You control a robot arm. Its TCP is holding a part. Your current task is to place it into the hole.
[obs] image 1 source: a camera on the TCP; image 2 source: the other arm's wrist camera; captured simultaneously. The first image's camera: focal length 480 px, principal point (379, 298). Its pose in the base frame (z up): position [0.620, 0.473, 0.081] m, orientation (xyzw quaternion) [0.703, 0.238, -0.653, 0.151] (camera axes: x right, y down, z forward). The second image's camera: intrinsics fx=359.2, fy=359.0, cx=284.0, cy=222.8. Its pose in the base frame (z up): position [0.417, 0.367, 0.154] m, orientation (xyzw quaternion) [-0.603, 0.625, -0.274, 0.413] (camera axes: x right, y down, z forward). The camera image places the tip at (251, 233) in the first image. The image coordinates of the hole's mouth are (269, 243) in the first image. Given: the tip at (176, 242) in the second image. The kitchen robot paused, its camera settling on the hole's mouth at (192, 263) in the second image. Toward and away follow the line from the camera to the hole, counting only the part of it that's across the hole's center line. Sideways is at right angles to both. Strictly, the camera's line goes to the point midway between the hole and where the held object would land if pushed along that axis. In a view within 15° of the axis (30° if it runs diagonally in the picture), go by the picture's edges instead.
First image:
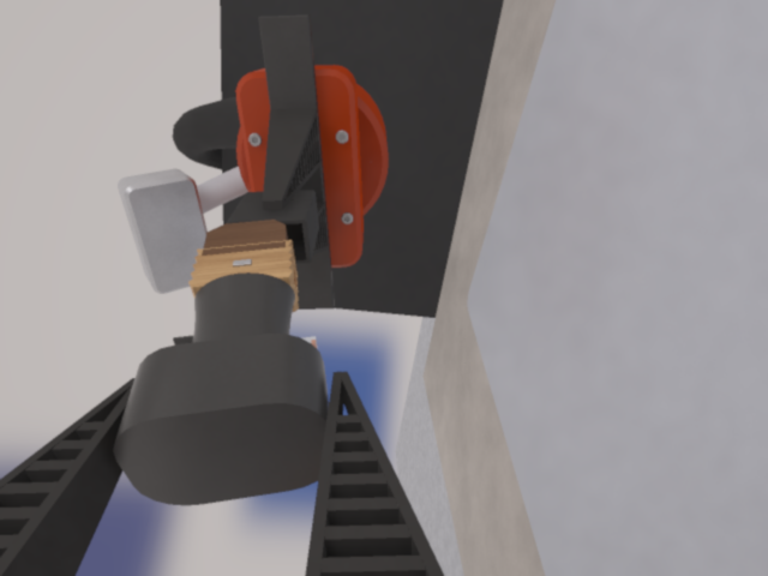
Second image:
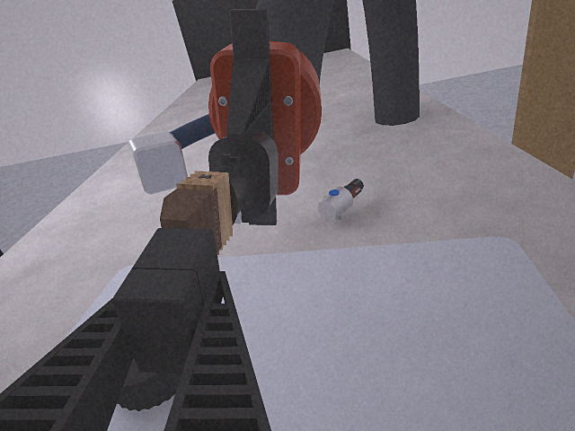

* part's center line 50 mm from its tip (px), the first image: (239, 363)
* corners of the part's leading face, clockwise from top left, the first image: (223, 224), (274, 219), (278, 243), (230, 247)
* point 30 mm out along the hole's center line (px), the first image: (246, 296)
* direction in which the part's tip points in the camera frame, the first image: [-0.16, -0.63, 0.76]
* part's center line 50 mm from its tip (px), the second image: (234, 184)
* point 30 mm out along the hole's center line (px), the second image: (217, 206)
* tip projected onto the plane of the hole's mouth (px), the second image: (170, 253)
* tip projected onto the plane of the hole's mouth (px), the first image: (255, 227)
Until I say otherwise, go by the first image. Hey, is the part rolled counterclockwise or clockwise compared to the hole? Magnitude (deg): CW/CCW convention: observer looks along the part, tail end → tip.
0°
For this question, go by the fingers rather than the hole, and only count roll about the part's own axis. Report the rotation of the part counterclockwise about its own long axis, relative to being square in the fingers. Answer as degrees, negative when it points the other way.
-1
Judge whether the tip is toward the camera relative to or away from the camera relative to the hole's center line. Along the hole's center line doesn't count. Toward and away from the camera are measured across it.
toward
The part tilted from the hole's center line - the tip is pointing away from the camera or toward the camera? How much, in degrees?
toward, 2°
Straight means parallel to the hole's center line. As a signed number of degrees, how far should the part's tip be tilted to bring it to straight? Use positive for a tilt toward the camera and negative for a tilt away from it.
-2°
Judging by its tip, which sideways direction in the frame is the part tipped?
Left
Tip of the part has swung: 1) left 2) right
1
